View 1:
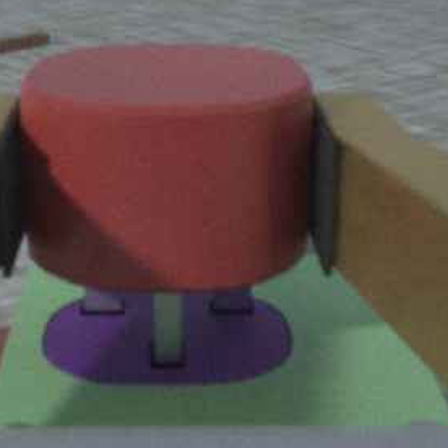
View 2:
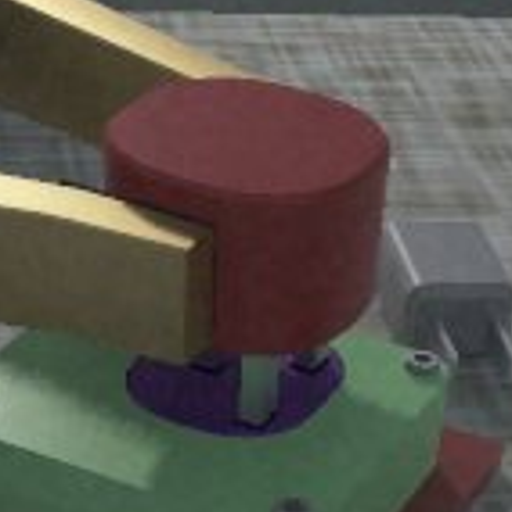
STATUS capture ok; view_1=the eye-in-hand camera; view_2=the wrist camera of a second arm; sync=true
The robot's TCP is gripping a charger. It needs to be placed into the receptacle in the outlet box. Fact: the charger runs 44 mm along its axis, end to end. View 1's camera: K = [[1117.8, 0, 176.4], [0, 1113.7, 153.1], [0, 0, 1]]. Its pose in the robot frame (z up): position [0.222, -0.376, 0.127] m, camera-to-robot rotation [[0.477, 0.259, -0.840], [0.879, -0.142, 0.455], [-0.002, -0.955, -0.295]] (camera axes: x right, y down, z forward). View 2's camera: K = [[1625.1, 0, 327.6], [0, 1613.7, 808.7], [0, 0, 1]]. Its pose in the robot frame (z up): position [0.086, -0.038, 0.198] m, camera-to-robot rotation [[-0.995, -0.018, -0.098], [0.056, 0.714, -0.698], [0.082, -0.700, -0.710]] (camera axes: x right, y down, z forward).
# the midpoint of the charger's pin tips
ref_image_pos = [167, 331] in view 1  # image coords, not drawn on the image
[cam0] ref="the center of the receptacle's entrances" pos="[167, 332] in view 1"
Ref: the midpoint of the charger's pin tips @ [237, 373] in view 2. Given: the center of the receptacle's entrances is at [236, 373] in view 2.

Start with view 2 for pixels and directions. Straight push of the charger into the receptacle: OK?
Yes. It's lined up and straight, so push it straight in.
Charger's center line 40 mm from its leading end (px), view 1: [166, 95]
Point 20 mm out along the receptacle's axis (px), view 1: [166, 218]
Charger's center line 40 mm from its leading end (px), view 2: [248, 155]
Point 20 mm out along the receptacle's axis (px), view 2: [241, 270]
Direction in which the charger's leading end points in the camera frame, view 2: [-0.08, 0.70, 0.71]
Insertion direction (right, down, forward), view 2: [-0.08, 0.70, 0.71]
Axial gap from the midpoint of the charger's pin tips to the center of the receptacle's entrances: 0.2 mm
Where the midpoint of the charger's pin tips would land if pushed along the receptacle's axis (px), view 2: [237, 374]
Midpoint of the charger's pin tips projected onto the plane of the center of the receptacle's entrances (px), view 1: [167, 332]
